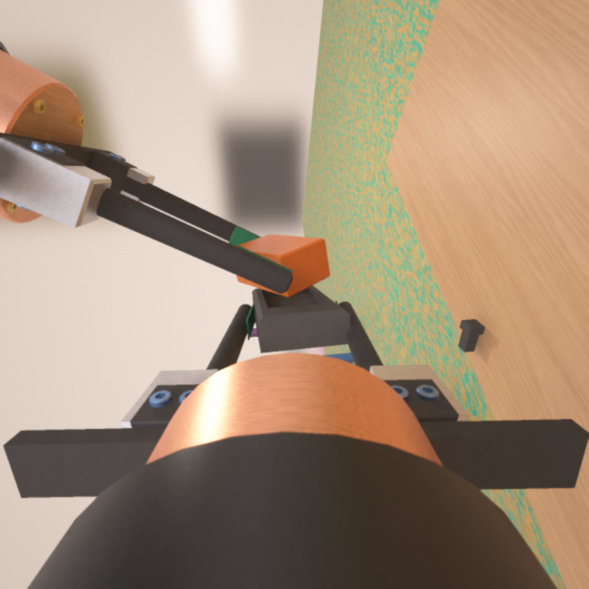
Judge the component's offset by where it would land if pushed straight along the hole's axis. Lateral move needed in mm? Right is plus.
4 mm
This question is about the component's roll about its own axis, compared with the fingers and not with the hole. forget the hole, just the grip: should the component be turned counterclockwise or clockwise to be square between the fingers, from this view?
clockwise
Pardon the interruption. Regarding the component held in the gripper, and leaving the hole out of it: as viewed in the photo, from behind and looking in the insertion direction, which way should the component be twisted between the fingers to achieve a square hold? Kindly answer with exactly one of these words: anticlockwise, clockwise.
clockwise
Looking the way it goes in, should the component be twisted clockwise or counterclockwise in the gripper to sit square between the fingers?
It should be twisted clockwise in the gripper.
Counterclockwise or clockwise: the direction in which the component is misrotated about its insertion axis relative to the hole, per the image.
counterclockwise
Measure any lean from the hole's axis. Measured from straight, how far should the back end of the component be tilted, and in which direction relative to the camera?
11°, away from the camera
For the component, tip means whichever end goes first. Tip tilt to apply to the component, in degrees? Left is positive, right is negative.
+9°
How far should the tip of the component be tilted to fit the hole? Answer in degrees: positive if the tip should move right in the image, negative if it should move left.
-9°
